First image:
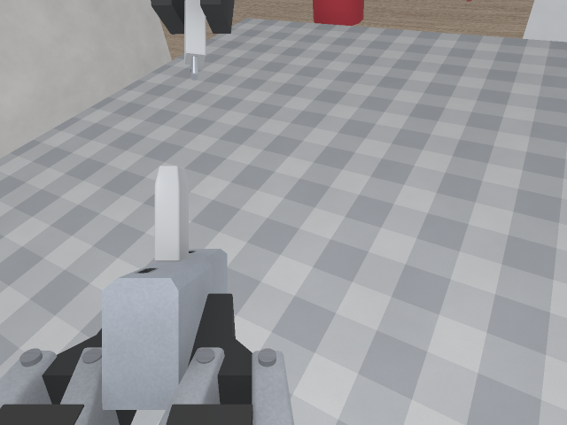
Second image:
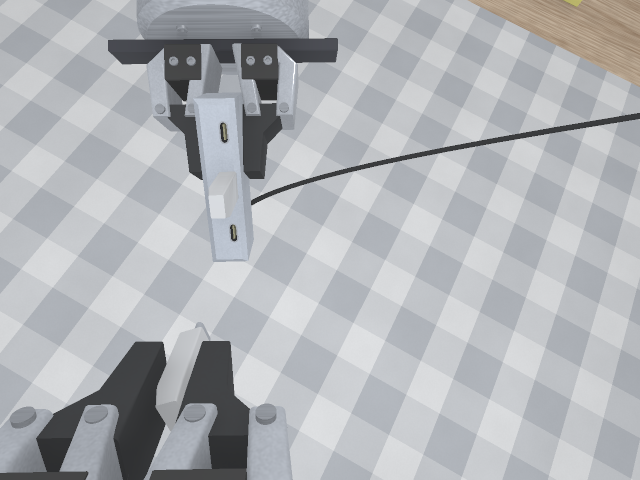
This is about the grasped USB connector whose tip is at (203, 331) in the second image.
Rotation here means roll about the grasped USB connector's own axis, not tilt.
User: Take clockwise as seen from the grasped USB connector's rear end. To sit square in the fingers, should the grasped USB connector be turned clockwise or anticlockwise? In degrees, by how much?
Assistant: clockwise, 19°
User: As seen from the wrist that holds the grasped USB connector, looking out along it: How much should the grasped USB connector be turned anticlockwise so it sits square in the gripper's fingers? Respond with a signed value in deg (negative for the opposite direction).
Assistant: -19
